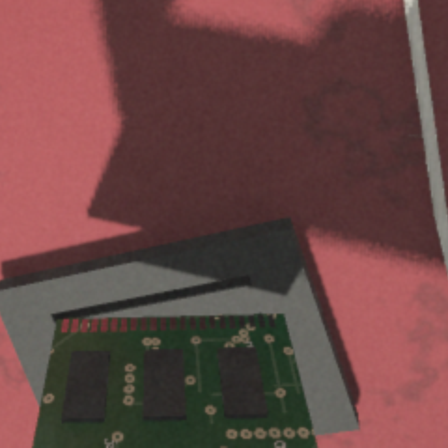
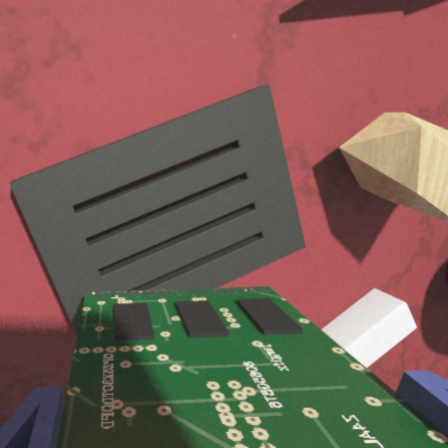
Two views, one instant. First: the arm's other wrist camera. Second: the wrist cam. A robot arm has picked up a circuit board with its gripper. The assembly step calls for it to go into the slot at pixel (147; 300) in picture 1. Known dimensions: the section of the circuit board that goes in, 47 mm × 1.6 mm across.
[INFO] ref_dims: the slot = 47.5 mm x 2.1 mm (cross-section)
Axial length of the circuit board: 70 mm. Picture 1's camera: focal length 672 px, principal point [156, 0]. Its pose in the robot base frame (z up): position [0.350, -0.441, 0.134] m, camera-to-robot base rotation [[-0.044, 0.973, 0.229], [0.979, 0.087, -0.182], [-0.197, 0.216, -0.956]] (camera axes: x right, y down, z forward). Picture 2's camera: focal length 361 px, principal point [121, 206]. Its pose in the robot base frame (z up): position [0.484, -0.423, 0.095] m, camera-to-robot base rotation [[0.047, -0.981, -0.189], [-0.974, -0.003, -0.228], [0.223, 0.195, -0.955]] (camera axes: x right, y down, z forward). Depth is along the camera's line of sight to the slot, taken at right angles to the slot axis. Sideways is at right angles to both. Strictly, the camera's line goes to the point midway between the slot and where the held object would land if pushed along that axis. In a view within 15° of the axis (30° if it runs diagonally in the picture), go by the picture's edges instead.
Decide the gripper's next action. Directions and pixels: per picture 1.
Tilt the circuit board's rear end 12 degrees to the left, pivoting on its leading end. Twist it 19 degrees anticlockwise, as seen from its rear end. Shift the circuit board 5.8 mm to the left and 4.4 mm away from the viewer. Then guide it straight in.
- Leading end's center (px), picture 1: [170, 318]
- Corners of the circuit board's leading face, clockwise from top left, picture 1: [58, 318], [281, 312], [281, 319], [59, 324]
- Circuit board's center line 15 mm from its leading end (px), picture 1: [172, 377]
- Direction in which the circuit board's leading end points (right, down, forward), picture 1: [0.00, -0.28, 0.96]
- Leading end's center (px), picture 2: [177, 292]
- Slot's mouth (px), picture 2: [189, 267]
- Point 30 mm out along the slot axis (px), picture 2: [249, 321]
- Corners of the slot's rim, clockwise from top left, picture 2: [110, 299], [261, 231], [263, 238], [112, 306]
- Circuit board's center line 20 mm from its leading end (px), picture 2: [195, 329]
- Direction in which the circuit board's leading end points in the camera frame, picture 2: [-0.03, -0.14, 0.99]
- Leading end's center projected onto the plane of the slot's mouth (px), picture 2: [166, 279]
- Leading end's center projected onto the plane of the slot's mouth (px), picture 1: [177, 293]
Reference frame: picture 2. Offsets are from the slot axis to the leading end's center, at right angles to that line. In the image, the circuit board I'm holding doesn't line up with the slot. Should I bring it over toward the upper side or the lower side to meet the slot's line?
upper
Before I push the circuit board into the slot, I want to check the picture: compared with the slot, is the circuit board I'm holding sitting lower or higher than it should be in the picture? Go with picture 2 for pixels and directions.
lower
